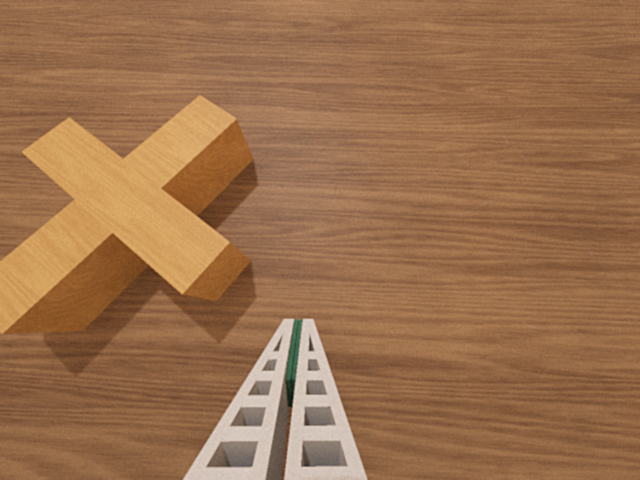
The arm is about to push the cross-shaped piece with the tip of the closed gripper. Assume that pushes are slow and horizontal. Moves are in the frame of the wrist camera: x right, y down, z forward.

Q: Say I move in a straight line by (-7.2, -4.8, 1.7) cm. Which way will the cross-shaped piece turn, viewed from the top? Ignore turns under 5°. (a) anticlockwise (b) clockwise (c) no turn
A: c

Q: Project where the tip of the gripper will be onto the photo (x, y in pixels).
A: (161, 224)

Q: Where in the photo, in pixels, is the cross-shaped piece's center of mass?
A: (143, 209)

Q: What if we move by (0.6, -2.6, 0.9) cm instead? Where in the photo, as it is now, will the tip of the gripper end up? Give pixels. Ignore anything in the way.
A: (313, 269)
